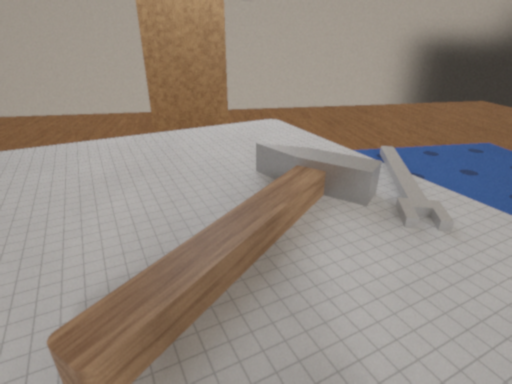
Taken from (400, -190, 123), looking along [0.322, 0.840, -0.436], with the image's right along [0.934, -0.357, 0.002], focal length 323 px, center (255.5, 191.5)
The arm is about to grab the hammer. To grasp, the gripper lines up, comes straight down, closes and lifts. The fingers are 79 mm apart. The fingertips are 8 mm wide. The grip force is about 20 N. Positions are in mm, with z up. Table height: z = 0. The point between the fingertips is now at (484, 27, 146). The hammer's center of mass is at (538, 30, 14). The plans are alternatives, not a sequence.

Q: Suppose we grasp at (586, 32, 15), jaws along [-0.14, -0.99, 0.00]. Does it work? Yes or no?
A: No

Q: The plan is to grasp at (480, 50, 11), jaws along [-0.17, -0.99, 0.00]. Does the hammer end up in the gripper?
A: No.
